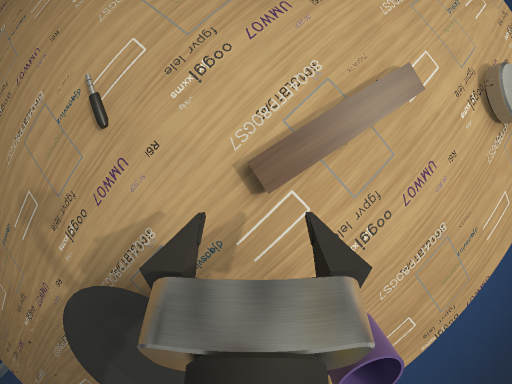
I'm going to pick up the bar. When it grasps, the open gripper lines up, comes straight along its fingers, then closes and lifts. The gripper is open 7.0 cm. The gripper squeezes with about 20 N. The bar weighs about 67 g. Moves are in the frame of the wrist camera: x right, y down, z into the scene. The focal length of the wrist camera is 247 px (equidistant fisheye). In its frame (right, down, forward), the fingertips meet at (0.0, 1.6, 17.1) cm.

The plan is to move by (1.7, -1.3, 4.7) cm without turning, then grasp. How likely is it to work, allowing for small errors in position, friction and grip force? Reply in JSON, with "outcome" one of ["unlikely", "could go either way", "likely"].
{"outcome": "unlikely"}

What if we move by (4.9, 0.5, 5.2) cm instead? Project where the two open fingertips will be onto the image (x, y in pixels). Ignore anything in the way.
(271, 215) and (344, 213)

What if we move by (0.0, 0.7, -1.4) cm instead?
(201, 226) and (309, 226)
